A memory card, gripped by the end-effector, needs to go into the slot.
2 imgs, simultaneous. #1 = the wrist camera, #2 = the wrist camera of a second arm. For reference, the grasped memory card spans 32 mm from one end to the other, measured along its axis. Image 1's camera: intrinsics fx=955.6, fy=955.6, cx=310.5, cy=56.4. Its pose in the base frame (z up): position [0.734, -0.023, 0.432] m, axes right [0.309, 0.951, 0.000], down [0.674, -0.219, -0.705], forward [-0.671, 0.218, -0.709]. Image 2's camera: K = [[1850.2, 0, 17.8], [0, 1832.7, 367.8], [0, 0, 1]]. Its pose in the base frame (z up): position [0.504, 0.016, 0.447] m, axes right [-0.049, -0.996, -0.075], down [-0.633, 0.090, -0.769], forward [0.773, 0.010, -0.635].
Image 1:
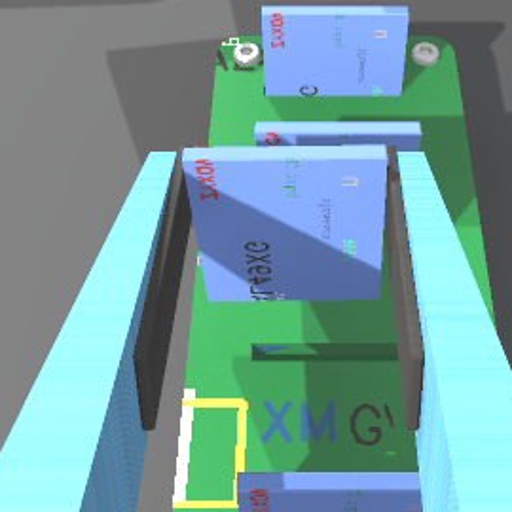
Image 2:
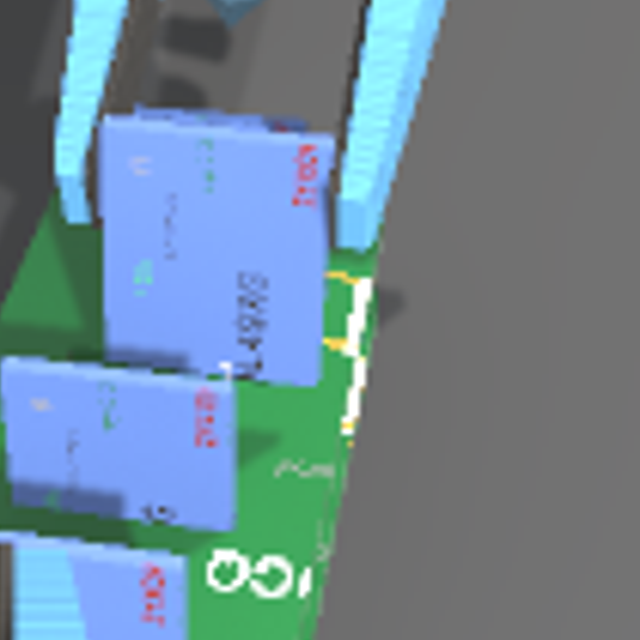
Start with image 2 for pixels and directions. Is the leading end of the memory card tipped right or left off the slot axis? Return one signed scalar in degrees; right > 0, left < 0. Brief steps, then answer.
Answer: Leading end at (211, 369)
30 mm back along its center line: (215, 147)
If it were straight, that would be at (209, 147)
The difference has a component of 6.2 px right
At about 9.77 px/mm, that's 6.2 / 9.77 = 0.6 mm
Its rear end leans asin(0.6 / 30) = 1° that way, so its leading end points left
=> -1
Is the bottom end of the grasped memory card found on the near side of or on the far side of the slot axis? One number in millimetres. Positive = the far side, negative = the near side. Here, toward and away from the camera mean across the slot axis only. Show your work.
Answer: Image 2: leading end at (211, 369), slot at (168, 364)
Image 1: leading end at (293, 294), slot at (339, 352)
Let g be the gap along the axis, d the offset away from image 2's camera, and s the offset to the right in image 2
s ≈ 5.0 mm
In image 2 it looks -0.7 mm out along the axis: 0.77 g + 0.64 d - 0.01 s = -0.7
In image 1 it looks 7.4 mm out along the axis: 0.47 g - 0.85 d - 0.23 s = 7.4
Solving: g = 5.1 mm, d = -7.2 mm
=> -7.2
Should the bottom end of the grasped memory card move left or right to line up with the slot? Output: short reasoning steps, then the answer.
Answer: Leading end at (211, 369), slot at (168, 364)
Gap along the axis ≈ 5.1 mm
Pushed straight in, it lands at (212, 403)
Its miss has a component of 42.8 px right
Scale that way ≈ 8.61 px/mm
Offset = 42.8 / 8.61 = 5.0 mm
=> left
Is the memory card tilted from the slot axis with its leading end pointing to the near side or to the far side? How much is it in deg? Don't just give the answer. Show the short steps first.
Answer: If it were straight, the memory card would be seen about 50° from end-on
It's seen about 50° from end-on
Its rear end leans 50 - 50 = 0°
=> 0°
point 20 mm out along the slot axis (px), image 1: (342, 274)
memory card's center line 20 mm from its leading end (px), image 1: (288, 211)
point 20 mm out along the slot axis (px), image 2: (164, 227)
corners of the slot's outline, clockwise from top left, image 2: (70, 346), (274, 368), (270, 383), (64, 360)
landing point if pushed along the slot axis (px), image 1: (294, 313)
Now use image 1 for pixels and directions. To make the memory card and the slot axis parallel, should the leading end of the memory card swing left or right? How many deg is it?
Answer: 1° left
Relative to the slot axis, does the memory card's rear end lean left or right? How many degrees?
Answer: 1° left
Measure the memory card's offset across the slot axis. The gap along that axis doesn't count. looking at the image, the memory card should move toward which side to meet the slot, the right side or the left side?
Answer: the right side
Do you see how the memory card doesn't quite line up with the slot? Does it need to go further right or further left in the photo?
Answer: It needs to go further right.
